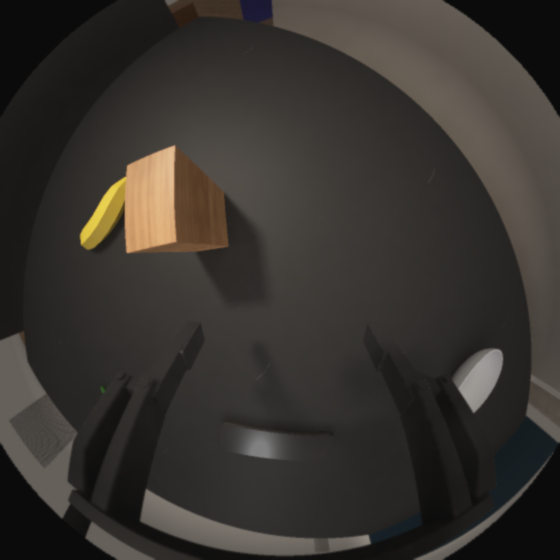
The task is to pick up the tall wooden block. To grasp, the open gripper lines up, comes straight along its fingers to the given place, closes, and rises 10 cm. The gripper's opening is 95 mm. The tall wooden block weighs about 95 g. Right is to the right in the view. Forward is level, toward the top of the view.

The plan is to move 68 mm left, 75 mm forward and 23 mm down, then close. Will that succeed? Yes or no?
Yes
